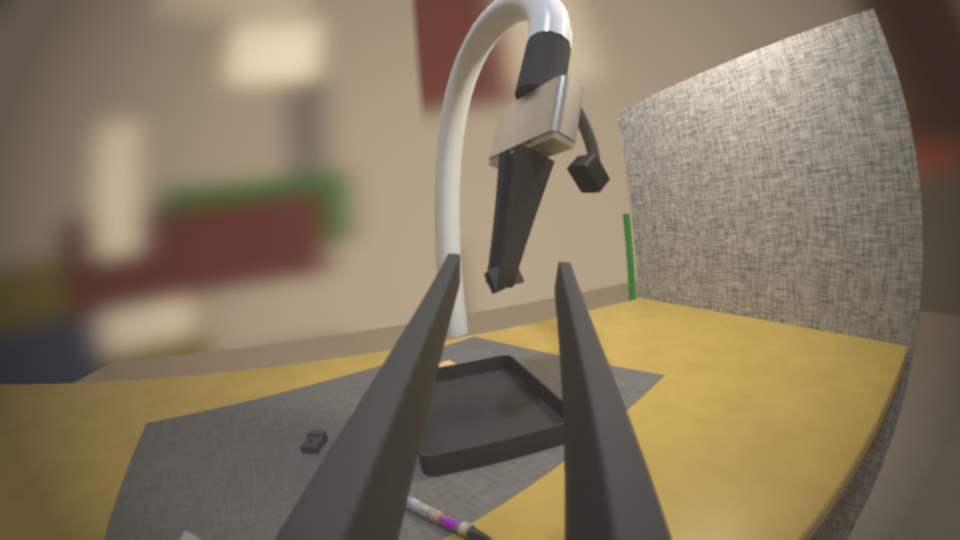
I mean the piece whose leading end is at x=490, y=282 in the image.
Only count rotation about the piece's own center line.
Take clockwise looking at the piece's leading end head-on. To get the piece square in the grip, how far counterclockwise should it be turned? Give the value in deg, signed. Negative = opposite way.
-22

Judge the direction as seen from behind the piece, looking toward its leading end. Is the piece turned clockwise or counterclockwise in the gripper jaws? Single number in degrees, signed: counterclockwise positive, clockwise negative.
-22

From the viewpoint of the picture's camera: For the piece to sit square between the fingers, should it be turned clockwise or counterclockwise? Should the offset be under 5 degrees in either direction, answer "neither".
Clockwise
